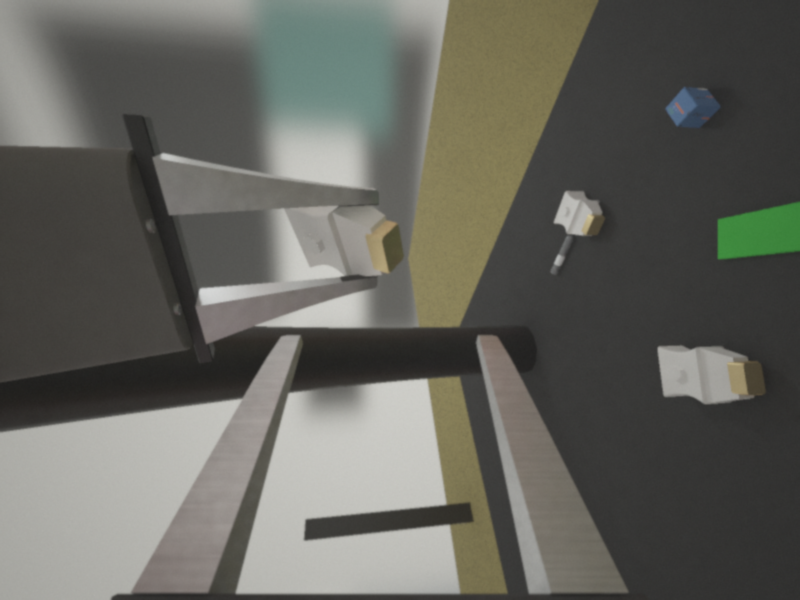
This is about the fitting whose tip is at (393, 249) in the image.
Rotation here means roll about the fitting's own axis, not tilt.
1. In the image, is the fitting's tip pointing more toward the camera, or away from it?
Toward
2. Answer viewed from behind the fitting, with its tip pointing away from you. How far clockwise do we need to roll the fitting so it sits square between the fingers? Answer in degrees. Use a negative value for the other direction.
-19.9
